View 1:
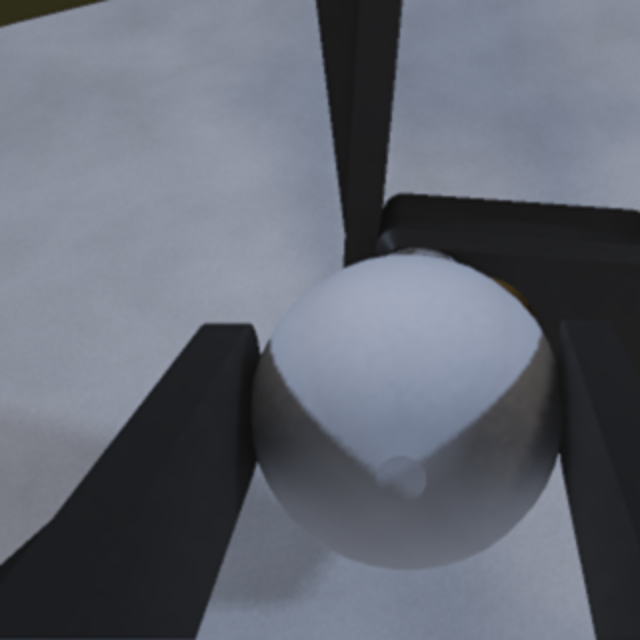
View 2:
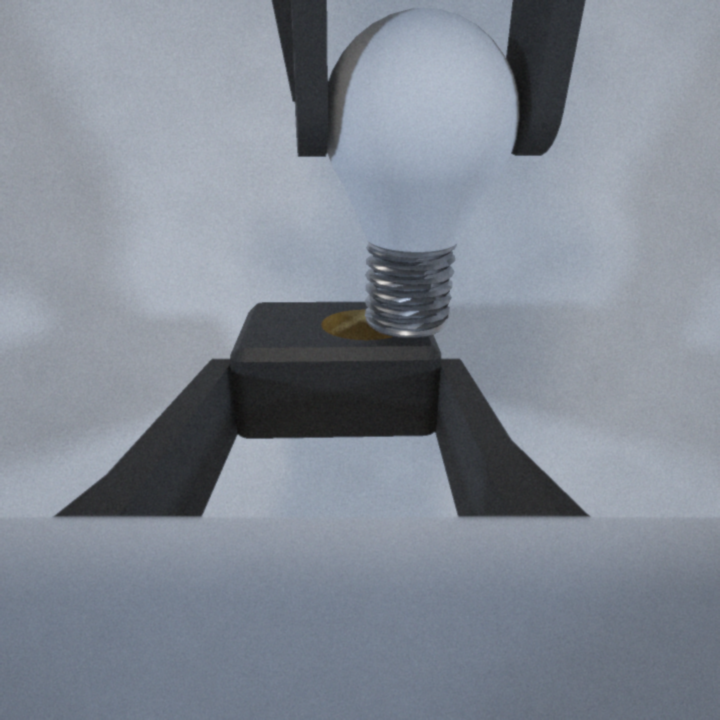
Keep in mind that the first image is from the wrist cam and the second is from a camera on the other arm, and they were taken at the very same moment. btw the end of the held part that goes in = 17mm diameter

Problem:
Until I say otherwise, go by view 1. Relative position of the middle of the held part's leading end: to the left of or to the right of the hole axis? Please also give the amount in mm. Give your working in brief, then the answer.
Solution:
Leading end at (417, 305), hole at (473, 336)
Gap along the axis ≈ 2.5 mm
Pushed straight in, it lands at (417, 298)
Its miss has a component of 55.5 px left
Scale that way ≈ 7.23 px/mm
Offset = 55.5 / 7.23 = 7.7 mm
Final answer: Left, 7.7 mm
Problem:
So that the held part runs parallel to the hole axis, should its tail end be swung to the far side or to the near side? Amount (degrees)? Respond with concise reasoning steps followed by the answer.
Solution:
If it were straight, the held part would be seen about 22° from end-on
It's seen about 17° from end-on
Its tail end leans 22 - 17 = 5° to the near side, so its leading end points to the far side
Final answer: Far side, 5 degrees
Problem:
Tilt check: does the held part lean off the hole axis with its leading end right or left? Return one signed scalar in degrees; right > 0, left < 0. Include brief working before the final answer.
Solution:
Leading end at (417, 305)
50 mm back along its center line: (402, 464)
If it were straight, that would be at (404, 505)
The difference has a component of 1.1 px left
At about 10.61 px/mm, that's 1.1 / 10.61 = 0.1 mm
Its tail end leans asin(0.1 / 50) = 0° that way
Final answer: 0
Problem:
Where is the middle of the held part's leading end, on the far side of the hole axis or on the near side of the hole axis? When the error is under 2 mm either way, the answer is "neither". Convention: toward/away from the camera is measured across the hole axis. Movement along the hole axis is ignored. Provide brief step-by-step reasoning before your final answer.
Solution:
View 1: leading end at (417, 305), hole at (473, 336)
View 2: leading end at (406, 320), hole at (365, 323)
Let g be the gap along the axis, d the offset away from view 1's camera, and s the offset to the right in view 1
s ≈ -7.7 mm
In view 1 it looks -4.6 mm out along the axis: 0.41 g + 0.91 d + 0.05 s = -4.6
In view 2 it looks 0.7 mm out along the axis: 0.94 g + 0.35 d - 0.04 s = 0.7
Solving: g = 2.6 mm, d = -5.8 mm
Final answer: Near side
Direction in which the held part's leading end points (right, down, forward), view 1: [0.03, -0.29, 0.96]
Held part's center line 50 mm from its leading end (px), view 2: (424, 31)
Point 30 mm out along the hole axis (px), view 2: (366, 173)
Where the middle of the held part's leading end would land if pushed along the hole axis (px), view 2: (406, 332)
